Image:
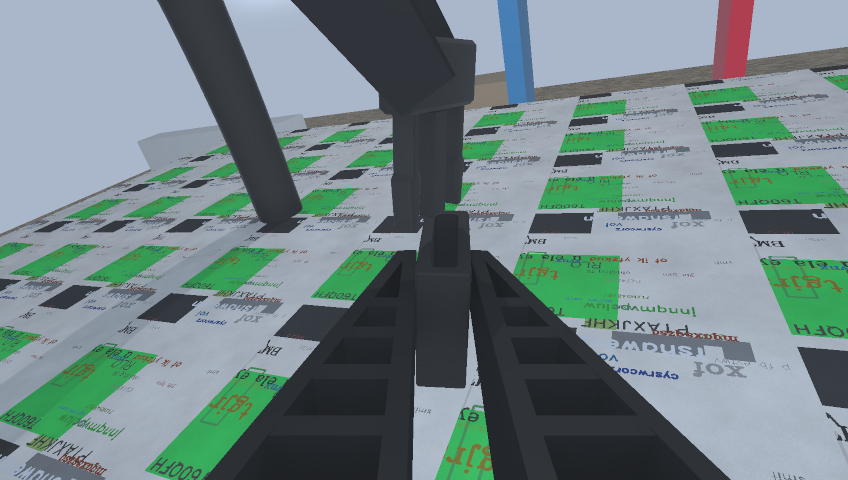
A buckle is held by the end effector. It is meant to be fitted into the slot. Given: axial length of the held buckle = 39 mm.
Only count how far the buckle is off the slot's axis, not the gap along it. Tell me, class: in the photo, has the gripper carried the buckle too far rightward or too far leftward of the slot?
It has carried it too far leftward.

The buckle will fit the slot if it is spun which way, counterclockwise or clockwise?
counterclockwise

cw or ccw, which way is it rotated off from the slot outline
cw

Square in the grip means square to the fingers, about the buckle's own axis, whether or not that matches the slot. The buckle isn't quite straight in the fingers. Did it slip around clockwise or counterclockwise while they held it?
It slipped around clockwise, 21 degrees.

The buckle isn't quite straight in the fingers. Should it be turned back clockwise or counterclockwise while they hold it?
It should be turned back counterclockwise, 21 degrees.

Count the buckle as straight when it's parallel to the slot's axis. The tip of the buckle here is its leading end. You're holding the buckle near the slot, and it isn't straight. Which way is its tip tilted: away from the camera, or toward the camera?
toward
